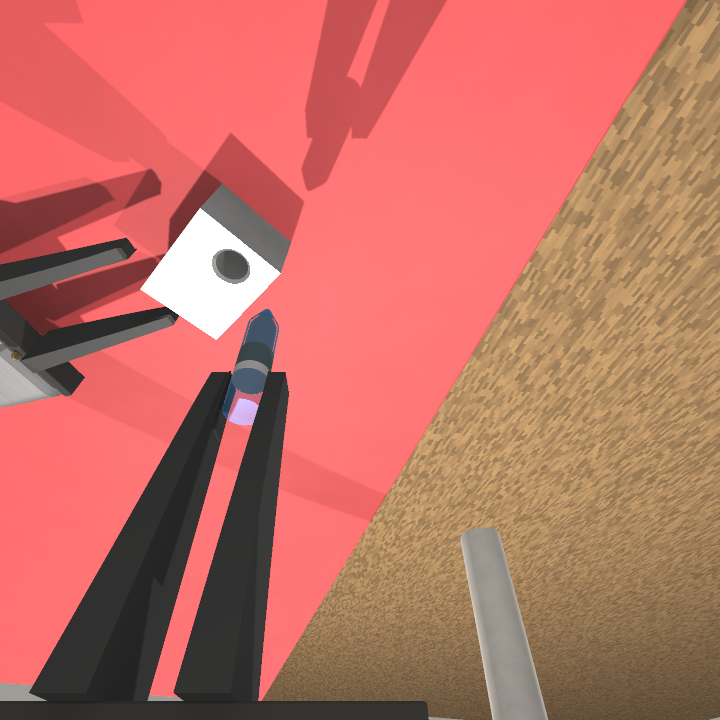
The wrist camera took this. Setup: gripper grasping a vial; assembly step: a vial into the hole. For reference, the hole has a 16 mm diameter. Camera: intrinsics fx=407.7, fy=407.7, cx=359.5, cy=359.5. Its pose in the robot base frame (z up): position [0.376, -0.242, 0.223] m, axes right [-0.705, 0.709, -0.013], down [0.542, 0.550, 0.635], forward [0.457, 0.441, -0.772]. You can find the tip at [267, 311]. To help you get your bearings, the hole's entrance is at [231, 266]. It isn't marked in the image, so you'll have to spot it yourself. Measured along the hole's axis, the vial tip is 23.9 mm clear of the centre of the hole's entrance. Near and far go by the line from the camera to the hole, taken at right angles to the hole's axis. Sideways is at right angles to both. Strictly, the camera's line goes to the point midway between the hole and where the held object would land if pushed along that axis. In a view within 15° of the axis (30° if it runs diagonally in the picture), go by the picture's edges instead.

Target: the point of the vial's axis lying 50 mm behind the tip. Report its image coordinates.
[248, 386]
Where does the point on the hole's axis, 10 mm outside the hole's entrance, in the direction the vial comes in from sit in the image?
[225, 276]
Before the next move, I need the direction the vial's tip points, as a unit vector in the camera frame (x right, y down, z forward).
[-0.03, -0.65, 0.76]
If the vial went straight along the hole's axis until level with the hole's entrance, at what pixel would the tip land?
[276, 286]
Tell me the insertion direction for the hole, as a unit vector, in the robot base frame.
[0.00, 0.00, -1.00]
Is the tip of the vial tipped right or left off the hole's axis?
Left
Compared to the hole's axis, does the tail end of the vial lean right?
Yes
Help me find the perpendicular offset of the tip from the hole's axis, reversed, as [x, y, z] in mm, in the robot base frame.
[7.0, -22.7, 0.0]
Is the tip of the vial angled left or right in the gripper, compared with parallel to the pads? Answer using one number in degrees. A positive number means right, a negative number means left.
-2
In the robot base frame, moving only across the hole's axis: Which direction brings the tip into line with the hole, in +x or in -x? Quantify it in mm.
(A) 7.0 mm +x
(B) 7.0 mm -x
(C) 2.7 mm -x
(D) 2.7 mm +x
A
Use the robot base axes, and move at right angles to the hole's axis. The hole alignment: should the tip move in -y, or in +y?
-y
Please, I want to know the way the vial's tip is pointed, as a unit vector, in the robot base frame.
[0.02, -0.05, -1.00]
